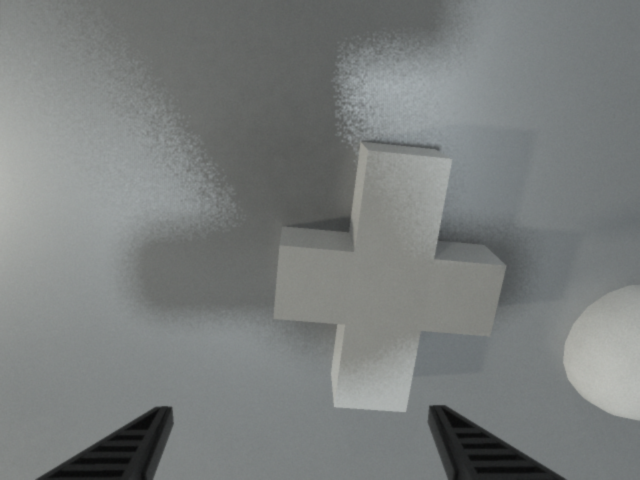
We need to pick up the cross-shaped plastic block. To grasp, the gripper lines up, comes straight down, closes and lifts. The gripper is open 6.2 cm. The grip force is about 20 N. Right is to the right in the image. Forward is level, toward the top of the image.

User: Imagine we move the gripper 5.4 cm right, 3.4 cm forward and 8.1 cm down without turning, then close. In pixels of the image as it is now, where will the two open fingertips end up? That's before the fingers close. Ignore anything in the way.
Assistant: (364, 198) and (526, 200)

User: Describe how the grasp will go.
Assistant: A finger hits the cross-shaped plastic block on the way in.

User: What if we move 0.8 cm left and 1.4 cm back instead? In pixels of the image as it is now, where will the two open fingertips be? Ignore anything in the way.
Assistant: (146, 464) and (393, 462)

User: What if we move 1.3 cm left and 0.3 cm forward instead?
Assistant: (115, 405) and (374, 404)
